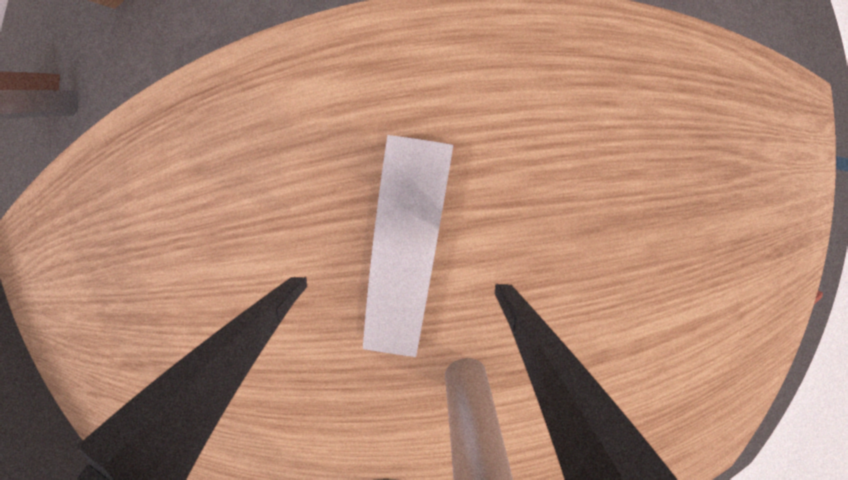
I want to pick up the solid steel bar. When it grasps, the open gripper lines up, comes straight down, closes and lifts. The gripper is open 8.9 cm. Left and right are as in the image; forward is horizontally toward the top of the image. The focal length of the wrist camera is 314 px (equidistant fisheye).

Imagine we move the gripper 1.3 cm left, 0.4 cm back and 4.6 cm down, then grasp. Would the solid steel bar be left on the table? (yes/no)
yes
